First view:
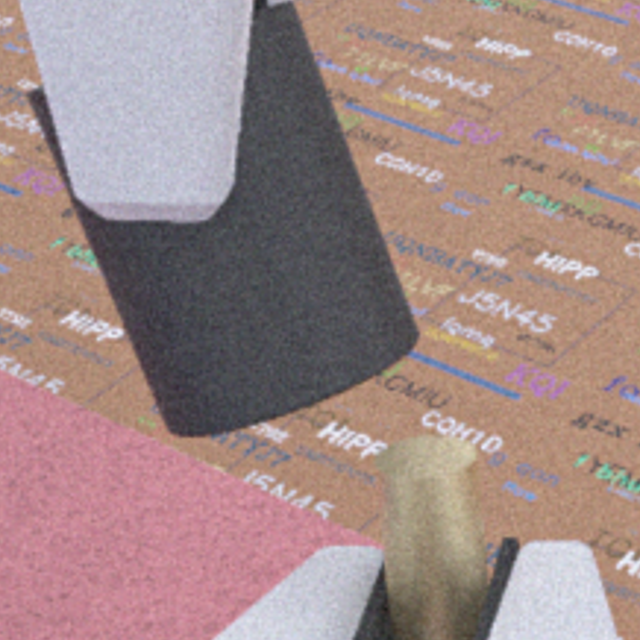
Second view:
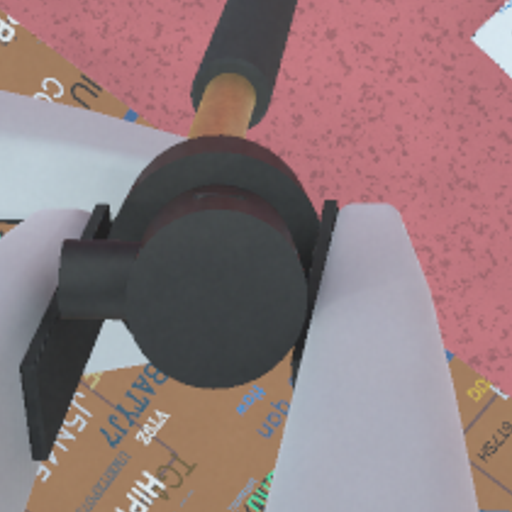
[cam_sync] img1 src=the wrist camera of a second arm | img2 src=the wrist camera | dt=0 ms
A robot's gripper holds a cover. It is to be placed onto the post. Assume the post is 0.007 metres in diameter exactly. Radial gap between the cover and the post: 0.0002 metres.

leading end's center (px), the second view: (217, 228)
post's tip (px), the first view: (425, 456)
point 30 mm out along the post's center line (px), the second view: (108, 450)
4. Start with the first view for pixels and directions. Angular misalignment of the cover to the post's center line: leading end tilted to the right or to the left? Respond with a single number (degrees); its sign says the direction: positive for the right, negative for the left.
+14.4
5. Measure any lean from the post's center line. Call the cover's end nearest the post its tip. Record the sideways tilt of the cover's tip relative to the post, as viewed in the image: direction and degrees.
Right, 14.4°
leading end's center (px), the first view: (296, 383)
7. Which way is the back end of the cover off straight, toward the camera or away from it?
Away from the camera, by 9.5°.
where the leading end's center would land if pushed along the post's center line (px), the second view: (220, 216)
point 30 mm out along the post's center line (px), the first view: (381, 22)
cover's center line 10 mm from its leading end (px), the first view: (243, 251)
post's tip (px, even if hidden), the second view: (159, 302)
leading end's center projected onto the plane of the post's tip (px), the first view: (301, 424)
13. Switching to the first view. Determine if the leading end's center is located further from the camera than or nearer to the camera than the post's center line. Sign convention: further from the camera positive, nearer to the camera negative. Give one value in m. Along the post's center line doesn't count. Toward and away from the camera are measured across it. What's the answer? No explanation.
+0.008
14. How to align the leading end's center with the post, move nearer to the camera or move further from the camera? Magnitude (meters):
0.008 m nearer
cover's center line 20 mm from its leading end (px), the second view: (217, 254)
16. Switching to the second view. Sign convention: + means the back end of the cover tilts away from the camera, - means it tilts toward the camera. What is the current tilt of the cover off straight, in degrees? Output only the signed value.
-17.1
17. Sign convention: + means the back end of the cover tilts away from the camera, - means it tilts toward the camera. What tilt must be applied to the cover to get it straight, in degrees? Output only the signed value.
+17.1
